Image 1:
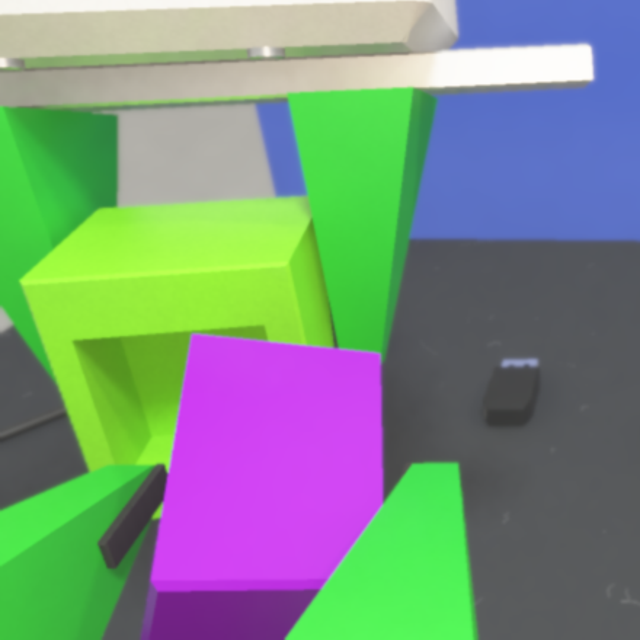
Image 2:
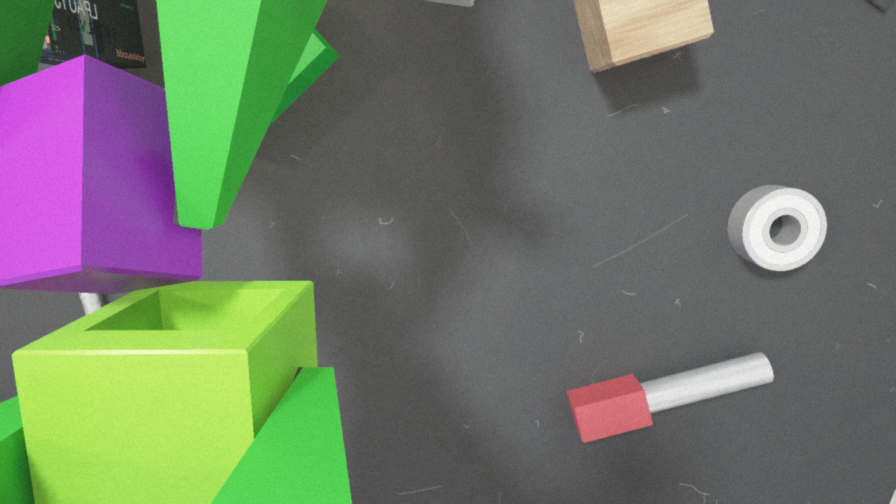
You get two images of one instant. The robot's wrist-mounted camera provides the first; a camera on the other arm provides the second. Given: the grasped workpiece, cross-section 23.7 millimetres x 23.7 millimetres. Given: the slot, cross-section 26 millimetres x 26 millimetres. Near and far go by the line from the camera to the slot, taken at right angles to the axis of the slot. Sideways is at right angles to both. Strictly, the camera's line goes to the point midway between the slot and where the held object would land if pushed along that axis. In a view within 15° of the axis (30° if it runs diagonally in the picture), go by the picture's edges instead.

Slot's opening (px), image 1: (191, 407)
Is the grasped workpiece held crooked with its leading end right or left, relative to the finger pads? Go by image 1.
Left
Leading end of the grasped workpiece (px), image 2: (98, 284)
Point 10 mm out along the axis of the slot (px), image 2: (190, 254)
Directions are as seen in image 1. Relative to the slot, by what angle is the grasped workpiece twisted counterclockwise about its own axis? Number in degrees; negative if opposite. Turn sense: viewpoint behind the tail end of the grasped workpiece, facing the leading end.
-22
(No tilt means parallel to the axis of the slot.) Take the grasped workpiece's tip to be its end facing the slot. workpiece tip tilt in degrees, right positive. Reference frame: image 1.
-15
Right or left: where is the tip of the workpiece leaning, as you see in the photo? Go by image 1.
left
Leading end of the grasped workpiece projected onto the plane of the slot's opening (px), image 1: (285, 371)
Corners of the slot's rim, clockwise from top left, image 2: (83, 330), (158, 289), (284, 289), (241, 330)
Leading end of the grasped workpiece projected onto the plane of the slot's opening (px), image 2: (102, 316)
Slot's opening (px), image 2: (195, 307)
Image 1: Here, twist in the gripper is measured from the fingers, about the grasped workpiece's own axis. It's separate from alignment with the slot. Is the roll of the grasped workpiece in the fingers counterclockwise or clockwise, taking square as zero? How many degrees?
Clockwise, 25 degrees
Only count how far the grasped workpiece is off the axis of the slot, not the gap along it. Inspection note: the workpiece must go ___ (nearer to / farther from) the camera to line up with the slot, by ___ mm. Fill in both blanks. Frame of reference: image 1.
Farther from, 12 mm
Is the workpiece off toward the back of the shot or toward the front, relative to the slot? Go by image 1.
Toward the front
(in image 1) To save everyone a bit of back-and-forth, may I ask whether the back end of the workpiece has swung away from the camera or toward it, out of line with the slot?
Away
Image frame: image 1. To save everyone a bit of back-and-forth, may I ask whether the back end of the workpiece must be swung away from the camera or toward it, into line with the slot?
Toward
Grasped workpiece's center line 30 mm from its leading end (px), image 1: (260, 592)
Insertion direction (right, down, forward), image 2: [0.01, 0.98, 0.20]
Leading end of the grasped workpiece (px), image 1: (276, 392)
